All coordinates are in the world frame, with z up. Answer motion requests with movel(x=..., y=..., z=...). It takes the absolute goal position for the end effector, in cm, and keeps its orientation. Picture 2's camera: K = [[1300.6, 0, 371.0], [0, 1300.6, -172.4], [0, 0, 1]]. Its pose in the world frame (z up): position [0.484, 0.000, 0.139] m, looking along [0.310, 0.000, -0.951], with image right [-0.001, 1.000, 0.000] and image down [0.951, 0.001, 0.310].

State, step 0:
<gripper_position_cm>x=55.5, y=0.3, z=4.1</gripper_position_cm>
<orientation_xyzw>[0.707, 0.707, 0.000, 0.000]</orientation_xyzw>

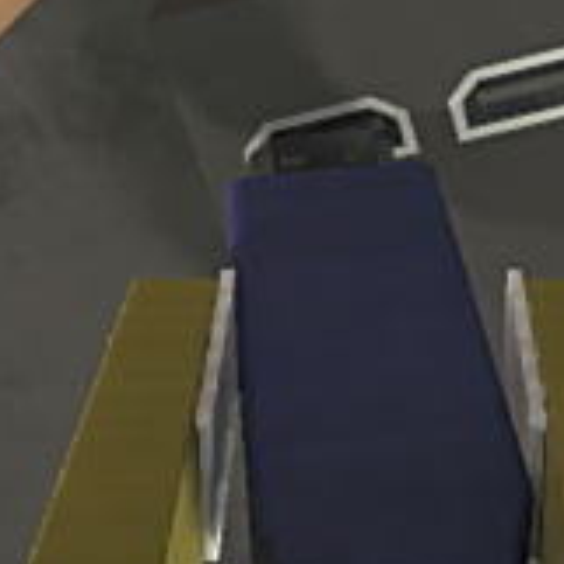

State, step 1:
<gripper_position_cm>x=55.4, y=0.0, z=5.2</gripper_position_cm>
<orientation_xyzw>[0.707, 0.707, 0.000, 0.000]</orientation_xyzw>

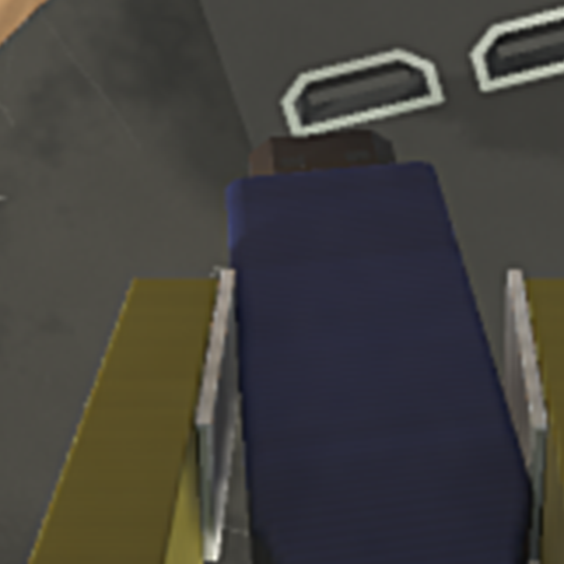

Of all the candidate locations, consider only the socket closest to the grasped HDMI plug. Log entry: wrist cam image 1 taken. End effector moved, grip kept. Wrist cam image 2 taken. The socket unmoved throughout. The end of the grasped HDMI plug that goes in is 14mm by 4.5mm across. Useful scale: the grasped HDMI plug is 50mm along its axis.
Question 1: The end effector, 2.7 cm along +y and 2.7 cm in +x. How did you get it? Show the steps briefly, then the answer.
Now at x=55.4, y=0.0, z=5.2
Move by x=2.7, y=2.7, z=0.0
x: 55.4 + 2.7 = 58.1
y: 0.0 + 2.7 = 2.7
z: 5.2 + 0.0 = 5.2
=> movel(x=58.1, y=2.7, z=5.2)
